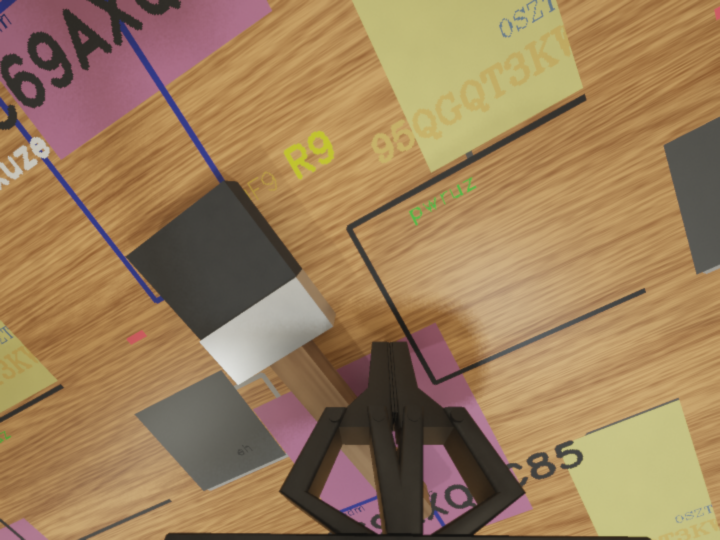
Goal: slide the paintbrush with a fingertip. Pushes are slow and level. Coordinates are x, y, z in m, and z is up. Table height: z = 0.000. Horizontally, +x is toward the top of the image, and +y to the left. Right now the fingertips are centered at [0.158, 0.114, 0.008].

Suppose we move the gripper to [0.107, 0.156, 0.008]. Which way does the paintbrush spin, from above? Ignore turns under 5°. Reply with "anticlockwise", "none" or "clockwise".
clockwise
